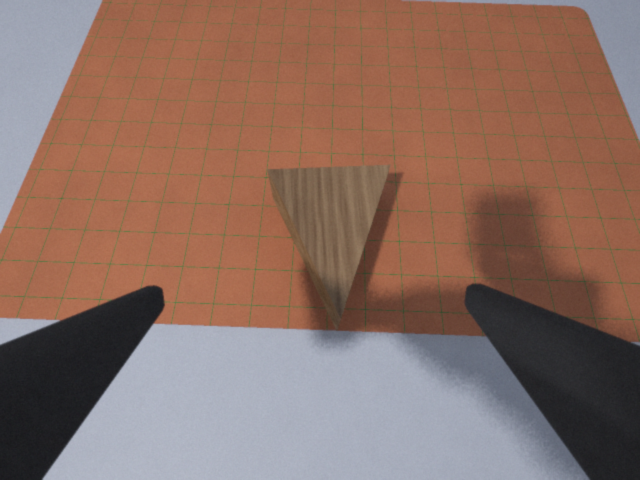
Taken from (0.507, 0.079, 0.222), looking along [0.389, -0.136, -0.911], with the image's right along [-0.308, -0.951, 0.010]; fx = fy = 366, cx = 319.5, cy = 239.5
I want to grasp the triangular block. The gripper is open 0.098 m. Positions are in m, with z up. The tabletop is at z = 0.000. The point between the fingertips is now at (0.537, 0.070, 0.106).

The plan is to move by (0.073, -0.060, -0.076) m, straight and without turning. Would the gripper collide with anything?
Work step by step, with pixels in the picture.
Path of the gripper's tip: (315, 296) to (371, 190)
Height above the table: 0.106 m to 0.030 m
After 0.109 m, a finger hits the triangular block at (283, 202).
Answer: Yes.

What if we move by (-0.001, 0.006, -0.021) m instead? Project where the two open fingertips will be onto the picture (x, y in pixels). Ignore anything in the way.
(170, 320) and (433, 318)

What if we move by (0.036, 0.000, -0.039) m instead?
(185, 247) and (397, 246)

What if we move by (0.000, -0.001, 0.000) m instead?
(166, 297) and (467, 295)

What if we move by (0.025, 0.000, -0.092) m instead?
(218, 299) and (386, 298)
